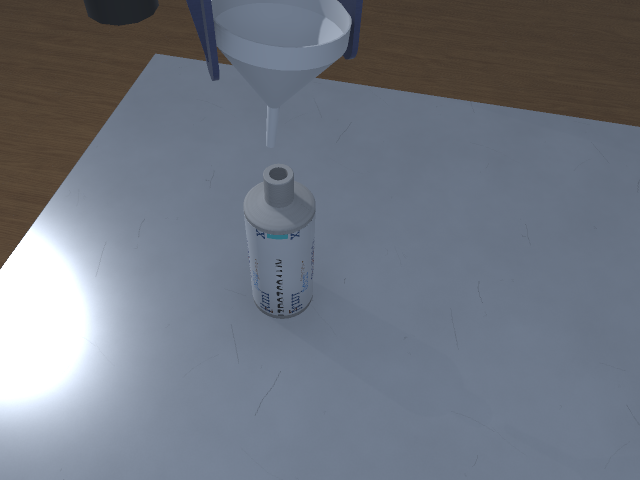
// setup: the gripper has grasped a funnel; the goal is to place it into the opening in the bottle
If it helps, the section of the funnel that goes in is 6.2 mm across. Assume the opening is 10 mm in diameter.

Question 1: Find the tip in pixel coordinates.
[270, 144]

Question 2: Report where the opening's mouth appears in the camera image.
[278, 173]

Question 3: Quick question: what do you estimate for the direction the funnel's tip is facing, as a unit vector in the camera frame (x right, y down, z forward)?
[-0.13, 0.68, 0.72]

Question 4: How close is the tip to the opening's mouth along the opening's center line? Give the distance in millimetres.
16.7 mm

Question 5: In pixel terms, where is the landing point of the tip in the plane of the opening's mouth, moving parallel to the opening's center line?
[271, 168]

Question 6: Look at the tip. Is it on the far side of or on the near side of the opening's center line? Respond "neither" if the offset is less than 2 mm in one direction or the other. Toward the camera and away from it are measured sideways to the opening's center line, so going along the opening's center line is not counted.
Far side

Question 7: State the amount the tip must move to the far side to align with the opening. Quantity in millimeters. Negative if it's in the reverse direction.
-4.0

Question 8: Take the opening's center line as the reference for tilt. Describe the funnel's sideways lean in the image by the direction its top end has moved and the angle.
Right, 5.8°

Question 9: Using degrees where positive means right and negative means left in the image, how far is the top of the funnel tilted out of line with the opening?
5.8°

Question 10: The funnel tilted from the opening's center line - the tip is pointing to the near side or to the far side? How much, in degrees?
Near side, 3.4 degrees
